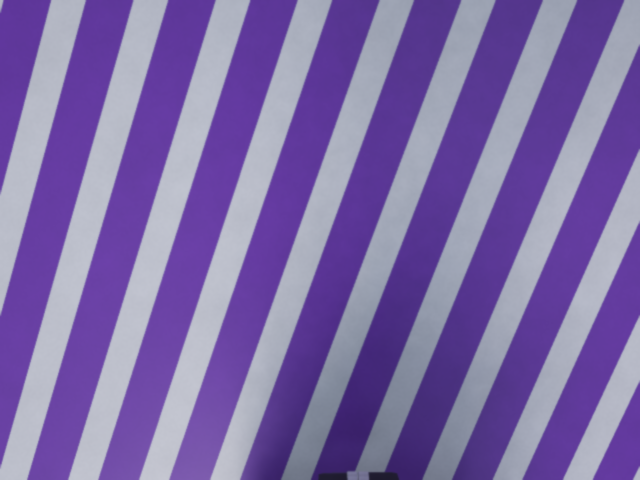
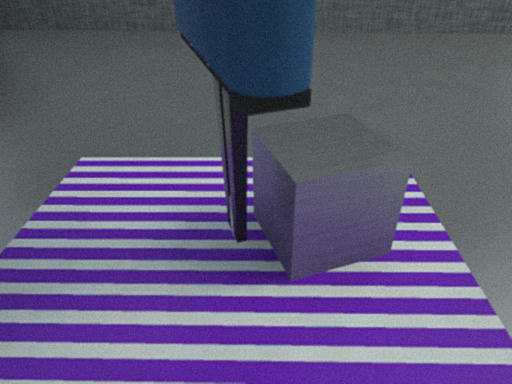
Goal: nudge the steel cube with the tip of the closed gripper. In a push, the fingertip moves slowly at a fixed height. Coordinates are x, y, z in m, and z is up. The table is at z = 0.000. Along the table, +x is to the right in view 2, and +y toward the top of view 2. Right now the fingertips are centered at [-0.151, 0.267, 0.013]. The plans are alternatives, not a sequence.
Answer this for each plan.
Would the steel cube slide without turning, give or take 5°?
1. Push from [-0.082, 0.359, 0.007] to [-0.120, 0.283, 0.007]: No
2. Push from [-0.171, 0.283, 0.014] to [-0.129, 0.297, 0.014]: No
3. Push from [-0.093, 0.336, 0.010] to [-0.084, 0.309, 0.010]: No
